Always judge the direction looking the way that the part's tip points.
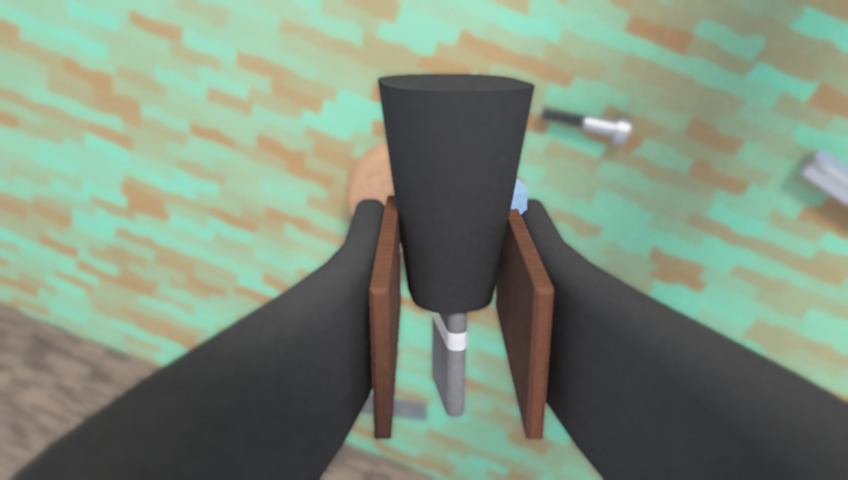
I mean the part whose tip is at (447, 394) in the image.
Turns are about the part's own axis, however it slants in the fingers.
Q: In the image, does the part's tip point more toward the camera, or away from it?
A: away

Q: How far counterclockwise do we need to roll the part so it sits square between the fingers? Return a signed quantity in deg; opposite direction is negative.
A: -11
